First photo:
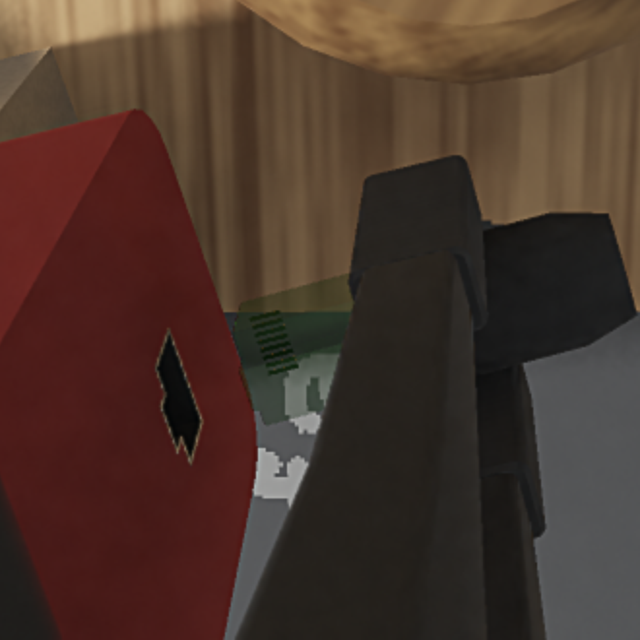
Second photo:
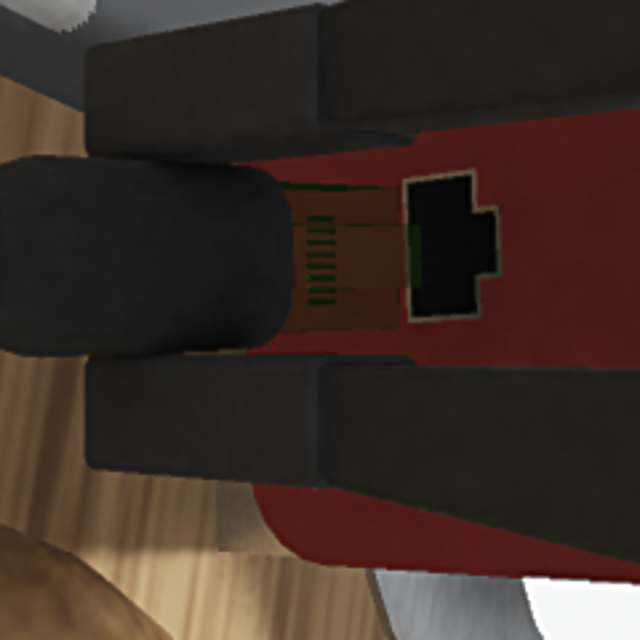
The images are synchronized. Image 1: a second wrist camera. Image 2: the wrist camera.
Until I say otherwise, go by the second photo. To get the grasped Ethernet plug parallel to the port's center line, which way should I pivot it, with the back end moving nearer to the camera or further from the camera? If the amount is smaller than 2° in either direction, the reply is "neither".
neither
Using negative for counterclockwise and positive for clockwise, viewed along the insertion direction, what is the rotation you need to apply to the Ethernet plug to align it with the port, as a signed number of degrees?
-3°
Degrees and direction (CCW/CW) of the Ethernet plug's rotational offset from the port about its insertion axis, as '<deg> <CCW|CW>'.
3 CW
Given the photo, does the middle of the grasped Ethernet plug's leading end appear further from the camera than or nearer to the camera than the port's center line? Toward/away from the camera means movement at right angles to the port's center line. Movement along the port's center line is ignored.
Further
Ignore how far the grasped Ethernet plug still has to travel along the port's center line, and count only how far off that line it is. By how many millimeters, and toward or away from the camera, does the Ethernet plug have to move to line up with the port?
0.8 mm toward the camera.
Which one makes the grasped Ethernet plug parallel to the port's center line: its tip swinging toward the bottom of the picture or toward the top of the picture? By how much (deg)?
1° down
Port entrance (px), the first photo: (179, 395)
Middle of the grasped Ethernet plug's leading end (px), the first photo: (251, 363)
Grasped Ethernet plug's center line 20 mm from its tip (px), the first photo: (426, 316)
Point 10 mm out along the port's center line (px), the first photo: (266, 375)
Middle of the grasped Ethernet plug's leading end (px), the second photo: (369, 259)
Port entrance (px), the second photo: (441, 247)
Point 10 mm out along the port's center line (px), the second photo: (366, 243)
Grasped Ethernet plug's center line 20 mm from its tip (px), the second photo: (197, 257)
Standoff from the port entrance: 8.5 mm
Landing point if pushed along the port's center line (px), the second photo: (432, 261)
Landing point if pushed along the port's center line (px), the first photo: (177, 381)
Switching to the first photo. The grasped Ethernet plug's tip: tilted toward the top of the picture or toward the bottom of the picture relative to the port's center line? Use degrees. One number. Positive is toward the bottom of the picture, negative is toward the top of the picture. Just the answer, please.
2
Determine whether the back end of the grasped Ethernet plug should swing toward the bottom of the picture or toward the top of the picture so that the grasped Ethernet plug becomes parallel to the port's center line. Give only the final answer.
Down
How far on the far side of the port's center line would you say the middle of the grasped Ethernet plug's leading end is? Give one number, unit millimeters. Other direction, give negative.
0.2
